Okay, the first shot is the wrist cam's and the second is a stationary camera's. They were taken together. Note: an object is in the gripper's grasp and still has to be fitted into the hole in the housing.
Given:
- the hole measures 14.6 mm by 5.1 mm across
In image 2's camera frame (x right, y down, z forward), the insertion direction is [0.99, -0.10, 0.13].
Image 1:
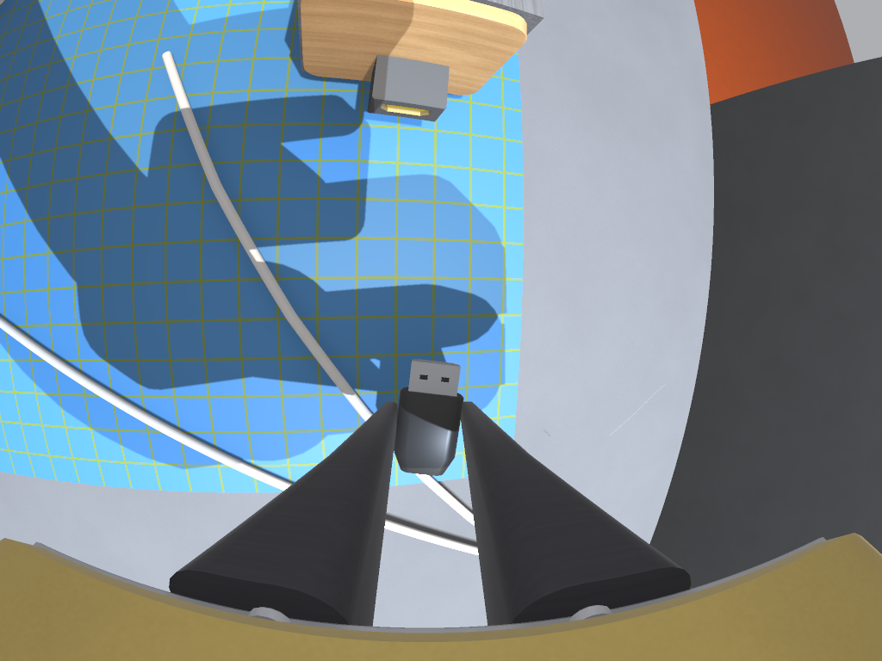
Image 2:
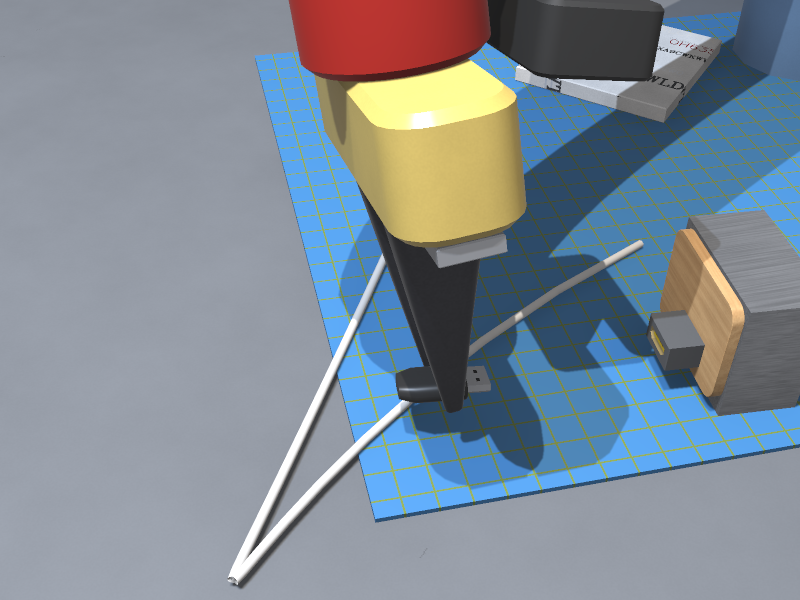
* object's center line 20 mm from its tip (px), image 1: [427, 427]
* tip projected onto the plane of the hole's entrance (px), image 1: [453, 114]
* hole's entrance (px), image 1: [405, 110]
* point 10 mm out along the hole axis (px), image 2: [633, 344]

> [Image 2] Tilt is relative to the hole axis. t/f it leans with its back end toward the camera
false
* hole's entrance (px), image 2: [657, 341]
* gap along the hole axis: 73 mm
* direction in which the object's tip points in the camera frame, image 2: [0.99, -0.06, 0.10]
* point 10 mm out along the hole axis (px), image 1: [402, 141]

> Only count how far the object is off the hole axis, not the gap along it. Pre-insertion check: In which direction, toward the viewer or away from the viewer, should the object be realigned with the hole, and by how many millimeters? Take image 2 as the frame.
Away from the viewer, 12 mm

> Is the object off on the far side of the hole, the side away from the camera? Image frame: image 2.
No
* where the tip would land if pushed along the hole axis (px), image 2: [671, 359]
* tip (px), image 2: [487, 379]

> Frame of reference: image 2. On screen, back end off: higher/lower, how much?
Higher, 2°

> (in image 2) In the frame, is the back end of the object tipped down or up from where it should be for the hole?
up
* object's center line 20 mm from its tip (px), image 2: [435, 383]

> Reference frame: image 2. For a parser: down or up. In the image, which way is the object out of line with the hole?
down
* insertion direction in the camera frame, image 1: [0.07, -0.99, -0.12]

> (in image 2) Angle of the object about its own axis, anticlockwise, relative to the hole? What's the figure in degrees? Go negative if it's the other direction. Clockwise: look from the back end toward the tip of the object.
+14

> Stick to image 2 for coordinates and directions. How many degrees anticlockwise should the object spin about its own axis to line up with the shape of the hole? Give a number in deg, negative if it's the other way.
-14
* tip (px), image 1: [436, 362]
